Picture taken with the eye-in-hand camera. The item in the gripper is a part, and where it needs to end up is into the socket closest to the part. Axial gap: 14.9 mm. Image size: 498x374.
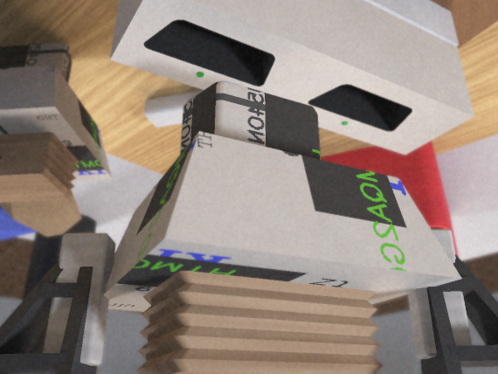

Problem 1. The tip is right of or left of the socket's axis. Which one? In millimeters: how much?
right, 10.3 mm
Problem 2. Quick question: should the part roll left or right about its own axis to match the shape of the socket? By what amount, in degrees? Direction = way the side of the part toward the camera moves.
right, 4°
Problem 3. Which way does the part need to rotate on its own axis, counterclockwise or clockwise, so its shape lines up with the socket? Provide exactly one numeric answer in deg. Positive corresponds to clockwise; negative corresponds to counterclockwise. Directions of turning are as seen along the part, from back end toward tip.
4
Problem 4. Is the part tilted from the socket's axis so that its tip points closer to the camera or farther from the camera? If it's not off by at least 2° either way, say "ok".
ok
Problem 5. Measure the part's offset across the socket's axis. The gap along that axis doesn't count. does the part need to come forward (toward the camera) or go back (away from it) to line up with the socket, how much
forward, 2.0 mm
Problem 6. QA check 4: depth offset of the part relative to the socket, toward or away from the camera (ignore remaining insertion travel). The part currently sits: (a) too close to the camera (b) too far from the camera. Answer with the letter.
b
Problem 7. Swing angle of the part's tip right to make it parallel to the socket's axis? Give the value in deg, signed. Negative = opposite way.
0
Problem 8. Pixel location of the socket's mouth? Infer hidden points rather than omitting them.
(216, 53)
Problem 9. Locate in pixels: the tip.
(257, 107)
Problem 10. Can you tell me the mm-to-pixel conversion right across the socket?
3.9
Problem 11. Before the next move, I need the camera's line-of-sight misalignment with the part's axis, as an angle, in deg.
57°
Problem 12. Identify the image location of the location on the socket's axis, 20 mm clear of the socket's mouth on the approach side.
(215, 120)
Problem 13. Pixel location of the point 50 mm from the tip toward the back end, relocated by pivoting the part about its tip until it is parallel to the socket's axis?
(261, 314)
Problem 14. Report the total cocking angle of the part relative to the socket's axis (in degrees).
1°
